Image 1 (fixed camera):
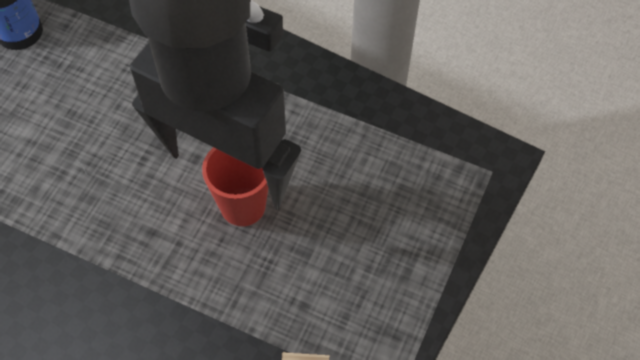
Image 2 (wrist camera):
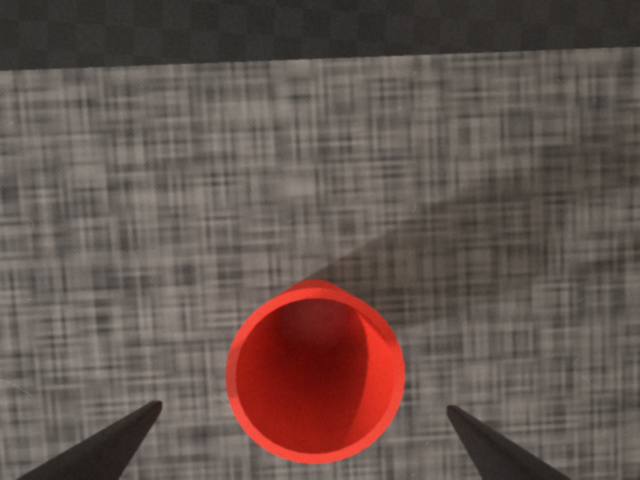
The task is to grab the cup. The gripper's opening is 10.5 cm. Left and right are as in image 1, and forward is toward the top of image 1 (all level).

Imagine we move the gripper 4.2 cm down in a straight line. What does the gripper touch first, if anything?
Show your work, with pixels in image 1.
Path of the gripper's tip: (226, 181) to (230, 203)
Height above the table: 7.0 cm to 2.8 cm
Nothing is in the way.
Answer: Nothing
